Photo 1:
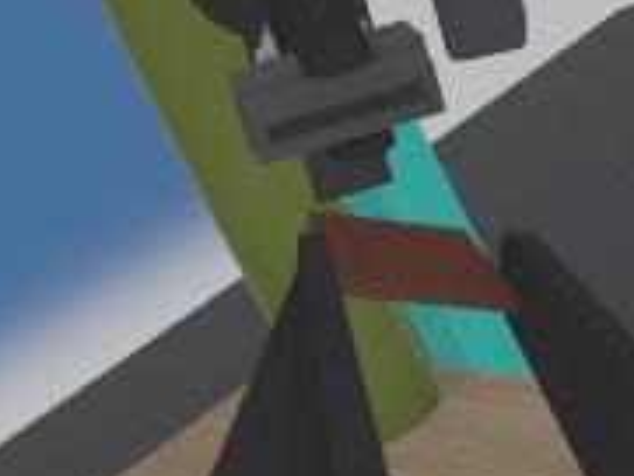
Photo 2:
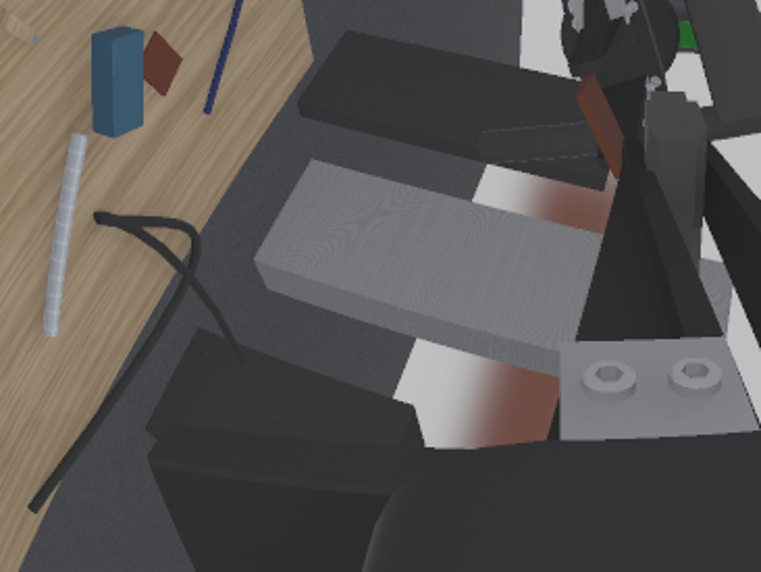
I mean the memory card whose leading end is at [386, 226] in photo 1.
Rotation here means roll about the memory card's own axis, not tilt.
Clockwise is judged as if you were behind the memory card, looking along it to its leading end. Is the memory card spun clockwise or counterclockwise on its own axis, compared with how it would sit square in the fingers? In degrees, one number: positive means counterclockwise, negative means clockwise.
-7.5
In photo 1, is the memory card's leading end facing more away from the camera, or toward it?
away
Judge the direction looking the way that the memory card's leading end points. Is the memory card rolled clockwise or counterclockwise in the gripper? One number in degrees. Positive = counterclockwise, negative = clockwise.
-7.5
